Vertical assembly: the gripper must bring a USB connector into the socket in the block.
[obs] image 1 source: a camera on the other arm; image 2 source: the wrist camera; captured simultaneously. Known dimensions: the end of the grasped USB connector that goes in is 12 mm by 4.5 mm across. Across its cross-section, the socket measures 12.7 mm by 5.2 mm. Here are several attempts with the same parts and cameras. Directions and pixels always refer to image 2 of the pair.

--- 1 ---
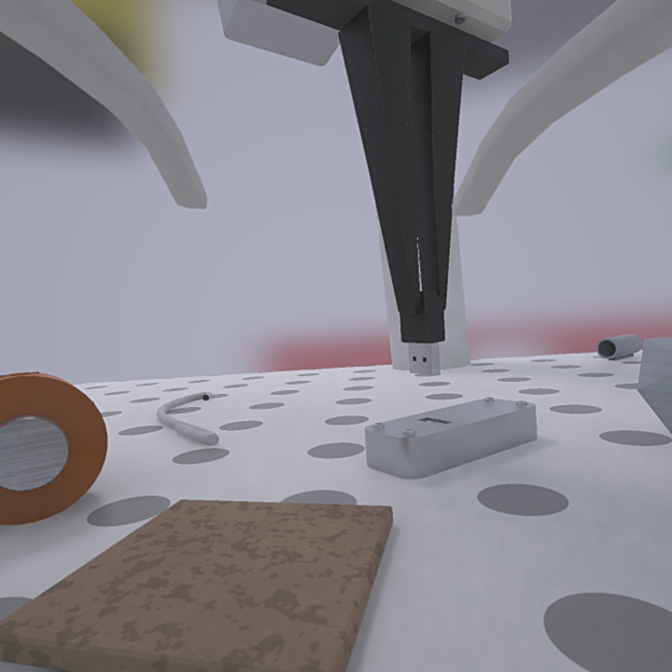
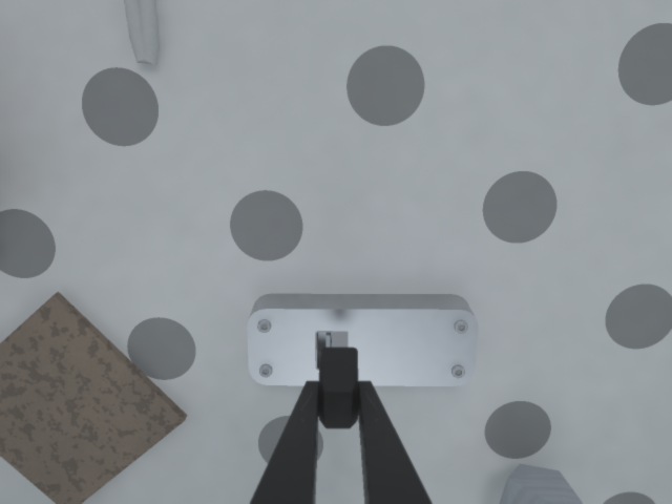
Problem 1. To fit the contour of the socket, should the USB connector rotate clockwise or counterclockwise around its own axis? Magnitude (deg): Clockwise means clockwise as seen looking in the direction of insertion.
0.0 deg

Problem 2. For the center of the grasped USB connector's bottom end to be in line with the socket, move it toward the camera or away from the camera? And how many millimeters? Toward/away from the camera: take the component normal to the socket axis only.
away, 8.2 mm

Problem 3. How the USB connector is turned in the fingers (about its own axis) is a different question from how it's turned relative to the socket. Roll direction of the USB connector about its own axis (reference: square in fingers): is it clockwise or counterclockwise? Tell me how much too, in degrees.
0.0 deg

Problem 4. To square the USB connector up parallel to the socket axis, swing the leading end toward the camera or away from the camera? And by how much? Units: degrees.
away, 1.8 deg
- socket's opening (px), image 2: [325, 350]
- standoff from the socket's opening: 16.2 mm

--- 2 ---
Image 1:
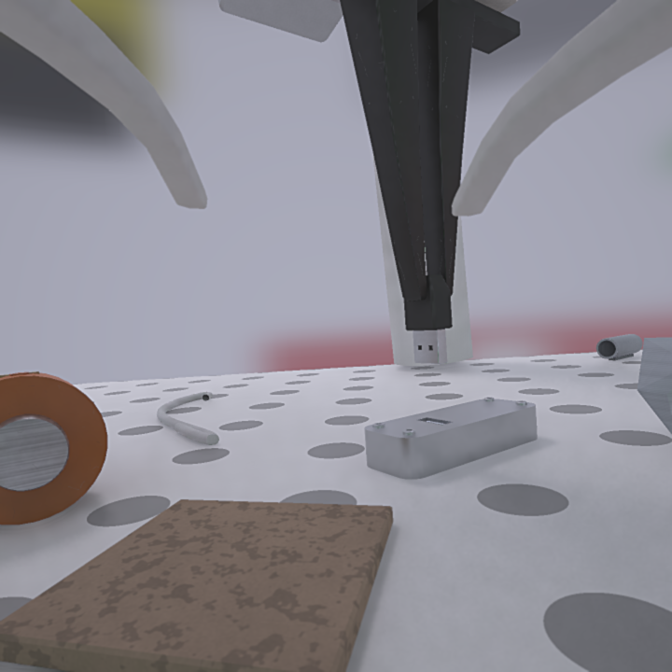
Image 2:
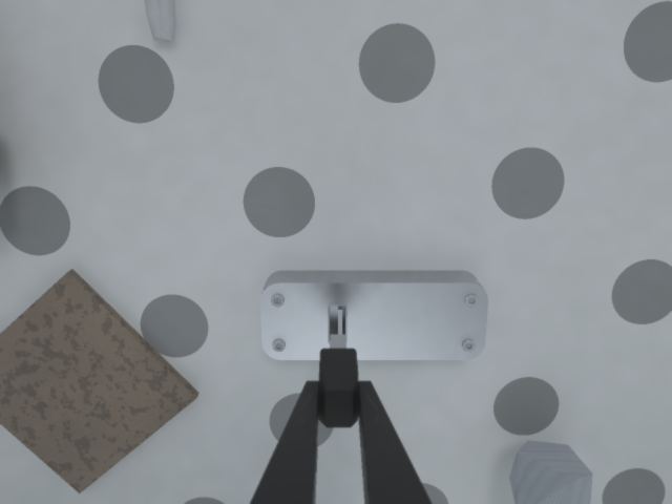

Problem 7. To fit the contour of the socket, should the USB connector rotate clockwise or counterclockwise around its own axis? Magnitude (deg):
0.0 deg

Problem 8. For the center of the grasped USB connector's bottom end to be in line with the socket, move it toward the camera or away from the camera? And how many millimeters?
0.0 mm

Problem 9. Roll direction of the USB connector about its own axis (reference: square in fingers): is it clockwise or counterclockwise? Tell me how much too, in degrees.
0.0 deg

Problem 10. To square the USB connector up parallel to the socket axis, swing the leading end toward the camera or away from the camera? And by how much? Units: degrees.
0.0 deg
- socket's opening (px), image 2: [337, 324]
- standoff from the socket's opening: 21.0 mm
